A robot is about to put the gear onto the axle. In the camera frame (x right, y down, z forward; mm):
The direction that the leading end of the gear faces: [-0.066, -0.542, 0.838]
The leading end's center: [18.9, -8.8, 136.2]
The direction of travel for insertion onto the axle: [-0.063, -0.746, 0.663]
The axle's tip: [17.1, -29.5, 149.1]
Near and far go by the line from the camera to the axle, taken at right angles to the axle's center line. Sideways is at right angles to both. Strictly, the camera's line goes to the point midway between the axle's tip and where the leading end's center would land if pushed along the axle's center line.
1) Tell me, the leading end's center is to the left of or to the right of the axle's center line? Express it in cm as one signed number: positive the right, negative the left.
-0.1
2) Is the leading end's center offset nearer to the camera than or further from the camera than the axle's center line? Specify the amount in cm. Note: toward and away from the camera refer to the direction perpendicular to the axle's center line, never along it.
0.4 cm further
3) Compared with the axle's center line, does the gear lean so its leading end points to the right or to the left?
left
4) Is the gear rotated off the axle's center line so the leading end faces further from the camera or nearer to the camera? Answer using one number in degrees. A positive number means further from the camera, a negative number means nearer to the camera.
15
